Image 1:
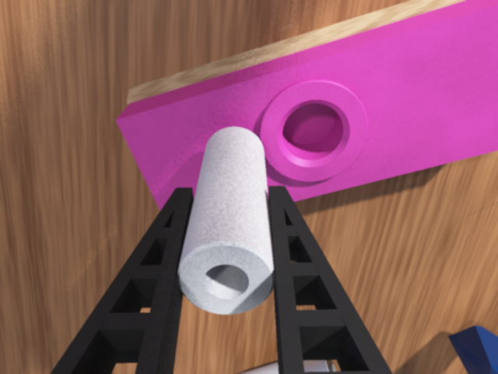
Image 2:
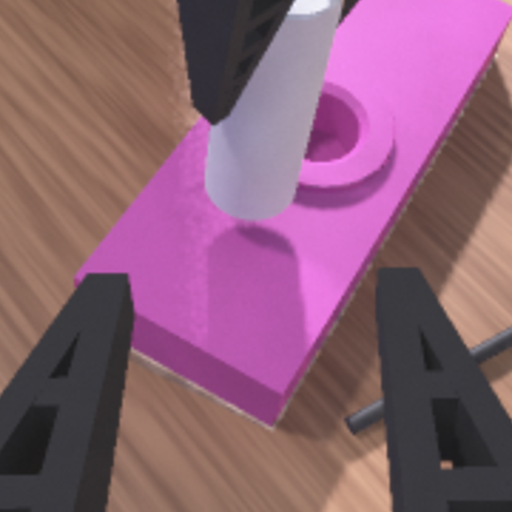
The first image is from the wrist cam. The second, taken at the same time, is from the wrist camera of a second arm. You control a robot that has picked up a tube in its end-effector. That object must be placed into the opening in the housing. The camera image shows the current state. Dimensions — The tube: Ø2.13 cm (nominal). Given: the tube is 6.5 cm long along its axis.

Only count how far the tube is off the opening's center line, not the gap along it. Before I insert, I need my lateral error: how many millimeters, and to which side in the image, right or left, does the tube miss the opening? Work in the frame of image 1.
29.3 mm, left
